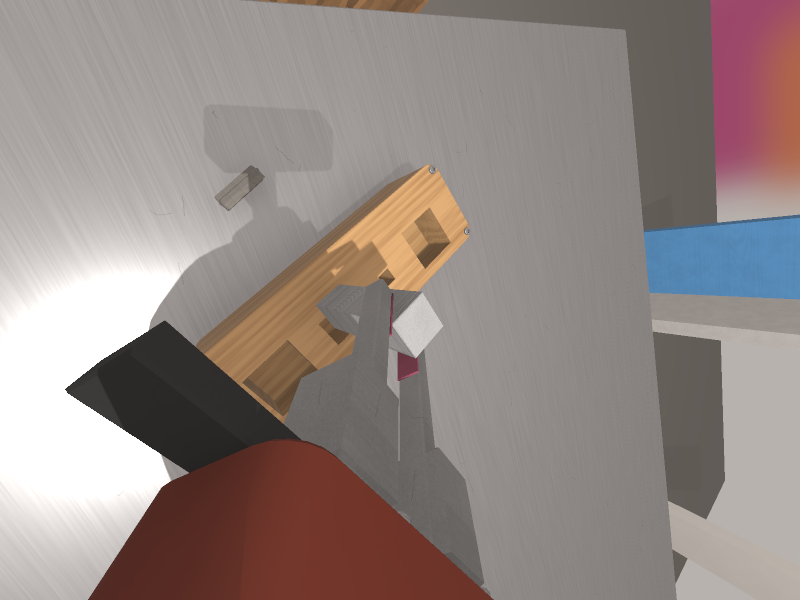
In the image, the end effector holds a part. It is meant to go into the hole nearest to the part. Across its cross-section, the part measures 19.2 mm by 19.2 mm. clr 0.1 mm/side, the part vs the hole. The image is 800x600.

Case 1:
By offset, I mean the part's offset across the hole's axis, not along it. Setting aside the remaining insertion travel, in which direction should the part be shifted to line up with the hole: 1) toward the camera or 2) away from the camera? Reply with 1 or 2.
2
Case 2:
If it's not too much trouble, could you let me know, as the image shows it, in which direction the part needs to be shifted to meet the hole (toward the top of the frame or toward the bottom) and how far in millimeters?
Toward the bottom of the frame, 10.2 mm
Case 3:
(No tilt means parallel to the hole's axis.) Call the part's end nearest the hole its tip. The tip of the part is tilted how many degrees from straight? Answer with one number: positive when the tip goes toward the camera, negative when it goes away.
+3°
